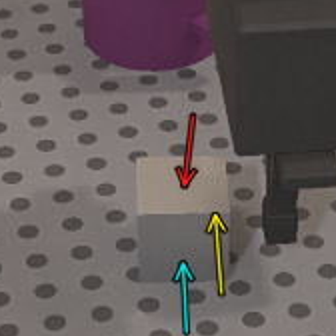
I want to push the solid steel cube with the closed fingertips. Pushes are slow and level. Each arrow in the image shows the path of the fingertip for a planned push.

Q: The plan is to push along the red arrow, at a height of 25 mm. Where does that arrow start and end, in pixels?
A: From [193, 115] to [184, 185]

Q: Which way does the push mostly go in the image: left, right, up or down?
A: down

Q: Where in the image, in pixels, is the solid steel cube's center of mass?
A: [182, 219]

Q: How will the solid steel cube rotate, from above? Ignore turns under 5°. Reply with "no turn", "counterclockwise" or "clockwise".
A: no turn
